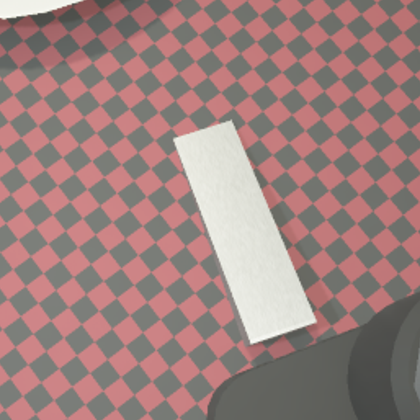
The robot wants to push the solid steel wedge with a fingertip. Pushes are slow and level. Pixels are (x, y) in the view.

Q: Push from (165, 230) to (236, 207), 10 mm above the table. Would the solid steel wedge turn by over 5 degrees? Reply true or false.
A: true
